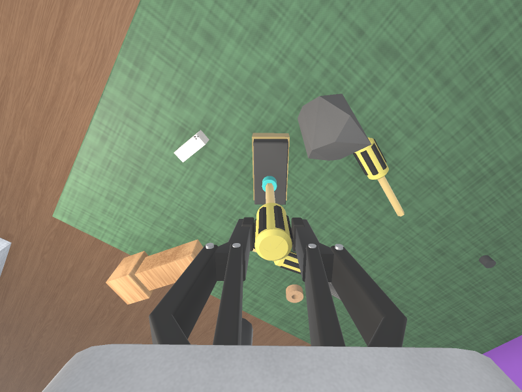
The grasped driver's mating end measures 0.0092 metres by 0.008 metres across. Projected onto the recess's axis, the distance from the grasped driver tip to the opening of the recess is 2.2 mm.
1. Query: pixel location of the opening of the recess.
[269, 186]
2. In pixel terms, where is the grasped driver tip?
[269, 186]
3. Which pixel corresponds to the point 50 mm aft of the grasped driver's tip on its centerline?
[270, 204]
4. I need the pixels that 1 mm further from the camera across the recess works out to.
0.8
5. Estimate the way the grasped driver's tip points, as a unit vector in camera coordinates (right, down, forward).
[-0.01, -0.38, 0.93]
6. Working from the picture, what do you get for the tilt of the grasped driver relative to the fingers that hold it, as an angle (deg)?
7°
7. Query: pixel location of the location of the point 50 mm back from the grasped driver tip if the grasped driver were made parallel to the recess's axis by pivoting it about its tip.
[269, 209]
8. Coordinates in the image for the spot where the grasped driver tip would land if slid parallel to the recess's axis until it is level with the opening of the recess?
[269, 185]
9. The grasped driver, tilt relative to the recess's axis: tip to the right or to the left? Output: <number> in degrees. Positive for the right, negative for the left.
-1
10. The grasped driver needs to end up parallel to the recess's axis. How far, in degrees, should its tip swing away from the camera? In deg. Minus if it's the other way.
-6
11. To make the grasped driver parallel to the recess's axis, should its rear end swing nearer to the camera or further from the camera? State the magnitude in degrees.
Further, 6°
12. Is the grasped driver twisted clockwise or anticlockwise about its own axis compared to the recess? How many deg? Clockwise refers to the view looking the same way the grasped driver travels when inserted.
Unclear from this view: somewhere between 10° clockwise and 23° anticlockwise. A closer look or another angle would help.
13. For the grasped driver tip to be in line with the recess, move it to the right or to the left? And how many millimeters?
0 mm
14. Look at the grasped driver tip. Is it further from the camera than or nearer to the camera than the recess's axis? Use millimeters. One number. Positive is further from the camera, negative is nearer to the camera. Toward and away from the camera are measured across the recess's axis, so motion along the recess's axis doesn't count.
-1
